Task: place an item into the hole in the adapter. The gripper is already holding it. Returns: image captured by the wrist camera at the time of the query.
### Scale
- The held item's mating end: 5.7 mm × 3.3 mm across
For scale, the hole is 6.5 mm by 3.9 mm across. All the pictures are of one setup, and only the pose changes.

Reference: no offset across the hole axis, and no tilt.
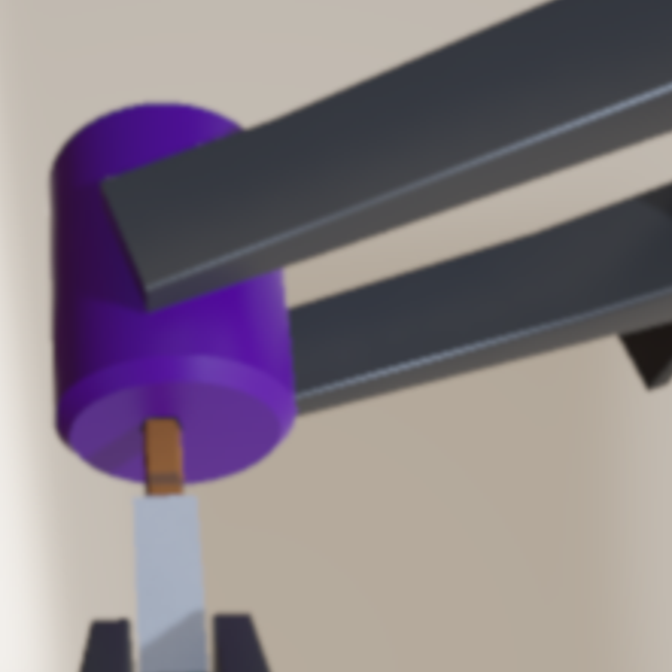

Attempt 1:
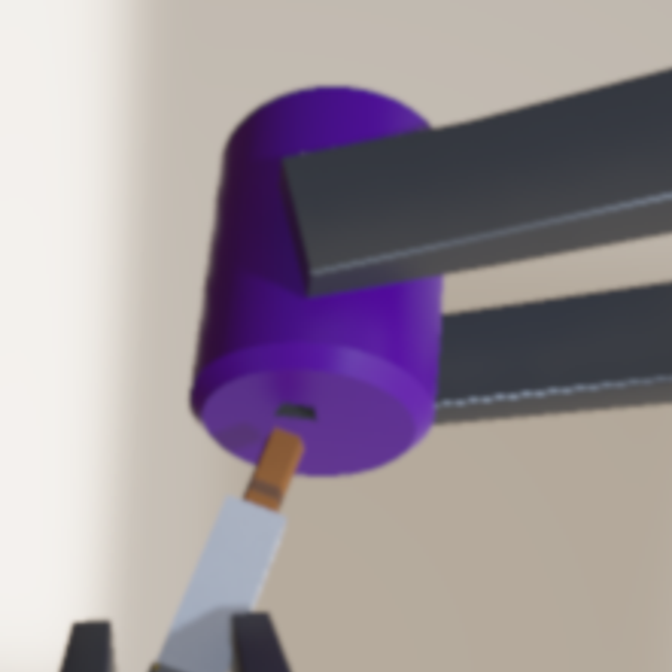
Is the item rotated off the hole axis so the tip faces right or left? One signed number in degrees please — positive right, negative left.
15
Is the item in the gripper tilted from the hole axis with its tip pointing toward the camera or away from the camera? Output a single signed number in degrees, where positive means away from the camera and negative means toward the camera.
-1
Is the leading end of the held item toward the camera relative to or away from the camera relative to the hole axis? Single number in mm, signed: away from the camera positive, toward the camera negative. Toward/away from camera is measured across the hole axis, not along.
1

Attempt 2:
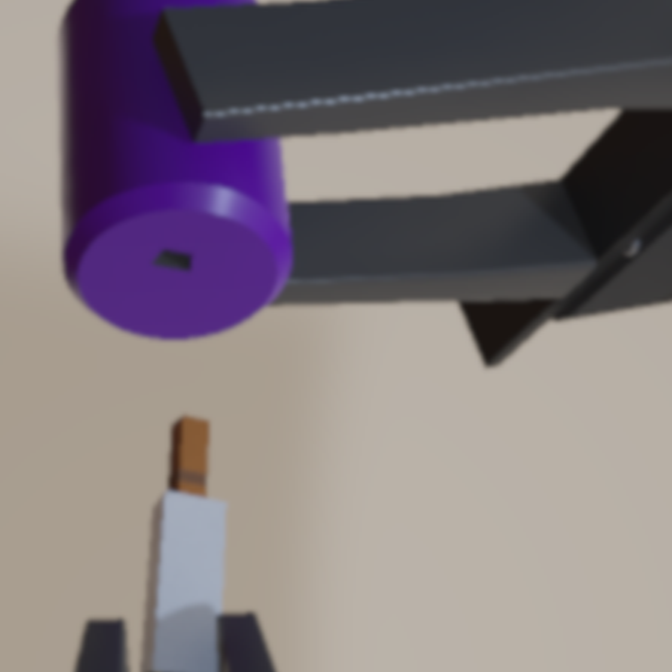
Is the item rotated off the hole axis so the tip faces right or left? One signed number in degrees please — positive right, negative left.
6
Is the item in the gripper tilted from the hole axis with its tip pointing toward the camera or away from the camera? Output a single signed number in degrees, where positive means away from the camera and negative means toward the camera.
-1
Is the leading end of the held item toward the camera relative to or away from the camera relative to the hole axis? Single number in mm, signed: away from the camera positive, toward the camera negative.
-2

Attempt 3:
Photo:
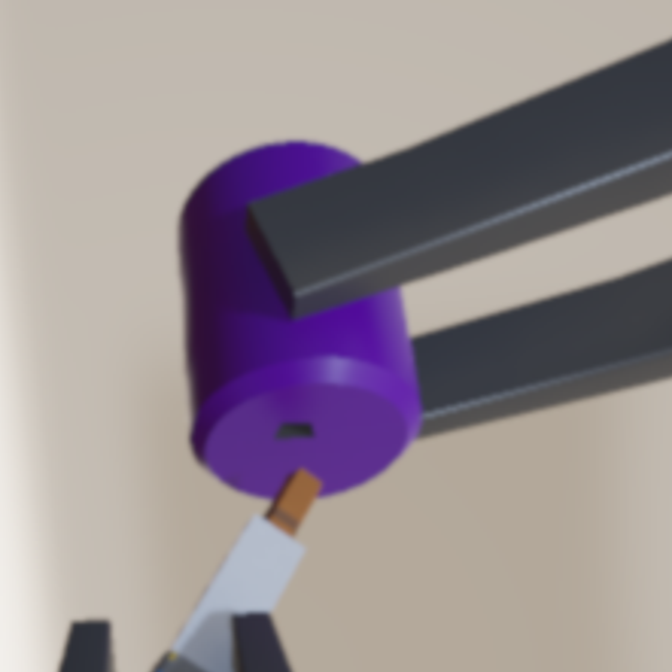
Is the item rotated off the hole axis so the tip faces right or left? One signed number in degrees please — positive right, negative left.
29
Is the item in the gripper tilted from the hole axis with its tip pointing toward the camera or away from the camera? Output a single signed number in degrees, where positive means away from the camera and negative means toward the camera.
13
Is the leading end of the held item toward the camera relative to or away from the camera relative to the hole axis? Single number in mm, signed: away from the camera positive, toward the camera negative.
4

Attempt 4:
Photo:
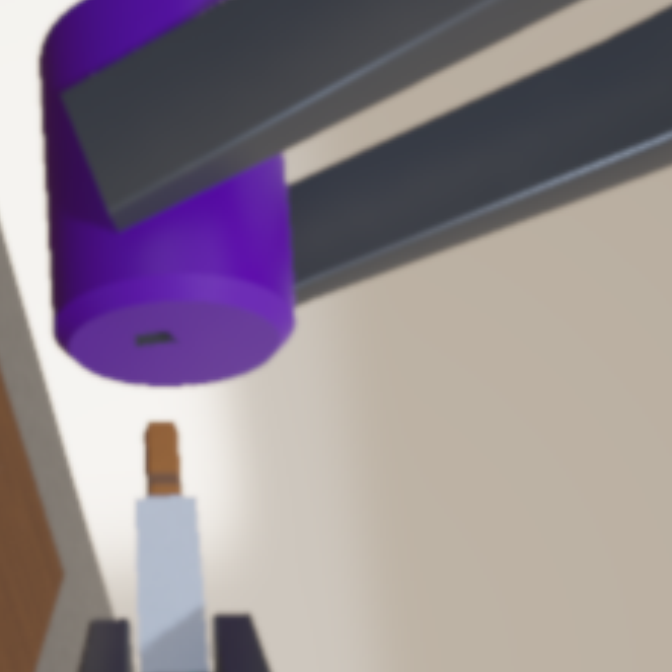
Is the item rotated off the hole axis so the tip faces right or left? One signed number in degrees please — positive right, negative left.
0
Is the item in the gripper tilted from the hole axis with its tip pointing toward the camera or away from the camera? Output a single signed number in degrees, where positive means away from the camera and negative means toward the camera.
10
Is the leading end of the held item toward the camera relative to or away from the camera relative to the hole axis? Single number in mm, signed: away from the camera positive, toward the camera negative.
1
